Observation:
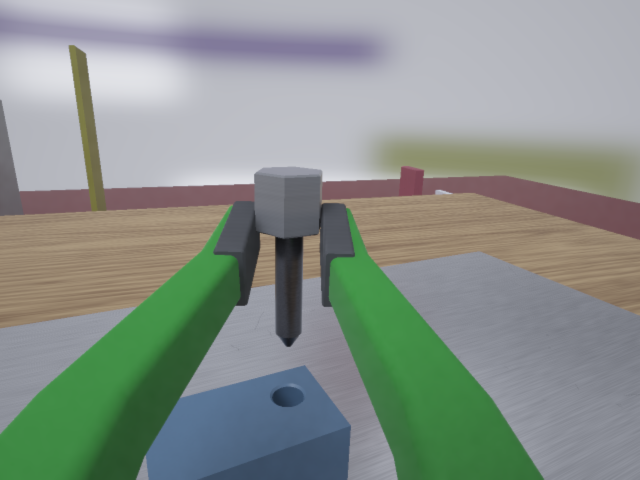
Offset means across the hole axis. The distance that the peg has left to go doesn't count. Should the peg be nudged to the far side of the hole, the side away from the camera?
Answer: Yes
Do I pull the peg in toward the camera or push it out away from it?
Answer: Push it out away from the camera, 0.9 mm.
